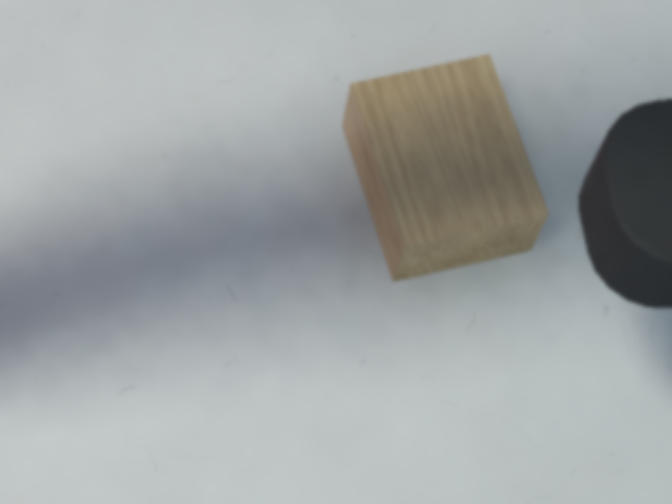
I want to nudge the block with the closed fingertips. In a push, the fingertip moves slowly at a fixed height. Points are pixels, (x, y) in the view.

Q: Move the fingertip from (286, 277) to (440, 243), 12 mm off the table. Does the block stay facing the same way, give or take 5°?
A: No

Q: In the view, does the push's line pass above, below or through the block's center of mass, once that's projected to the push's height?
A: Below it
